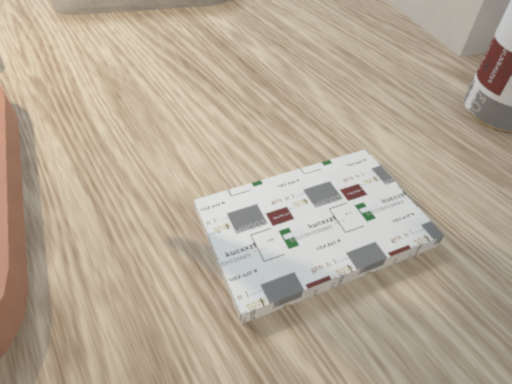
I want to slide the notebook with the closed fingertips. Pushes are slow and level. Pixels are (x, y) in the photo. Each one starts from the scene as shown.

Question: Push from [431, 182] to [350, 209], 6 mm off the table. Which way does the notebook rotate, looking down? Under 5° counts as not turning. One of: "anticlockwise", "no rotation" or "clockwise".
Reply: no rotation

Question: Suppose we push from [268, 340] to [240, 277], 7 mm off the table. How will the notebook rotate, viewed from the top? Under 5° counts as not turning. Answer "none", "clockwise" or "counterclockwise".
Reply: clockwise

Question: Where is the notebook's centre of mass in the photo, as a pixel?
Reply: [313, 222]

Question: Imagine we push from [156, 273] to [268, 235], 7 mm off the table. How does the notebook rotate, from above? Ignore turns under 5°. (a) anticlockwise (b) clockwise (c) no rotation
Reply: c

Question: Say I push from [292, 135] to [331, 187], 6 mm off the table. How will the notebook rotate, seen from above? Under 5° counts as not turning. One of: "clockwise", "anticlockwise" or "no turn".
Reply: clockwise

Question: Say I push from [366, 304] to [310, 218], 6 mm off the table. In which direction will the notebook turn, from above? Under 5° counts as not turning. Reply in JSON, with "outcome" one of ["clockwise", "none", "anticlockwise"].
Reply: {"outcome": "none"}

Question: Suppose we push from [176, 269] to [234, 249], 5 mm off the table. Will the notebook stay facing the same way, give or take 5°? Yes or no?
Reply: Yes

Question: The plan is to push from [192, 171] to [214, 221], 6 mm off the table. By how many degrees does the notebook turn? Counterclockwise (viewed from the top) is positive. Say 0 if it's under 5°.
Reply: 11

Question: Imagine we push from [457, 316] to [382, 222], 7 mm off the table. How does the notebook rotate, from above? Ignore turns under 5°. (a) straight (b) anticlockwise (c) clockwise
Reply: b

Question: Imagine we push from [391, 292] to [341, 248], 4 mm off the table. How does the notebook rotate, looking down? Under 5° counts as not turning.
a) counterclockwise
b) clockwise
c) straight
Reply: c
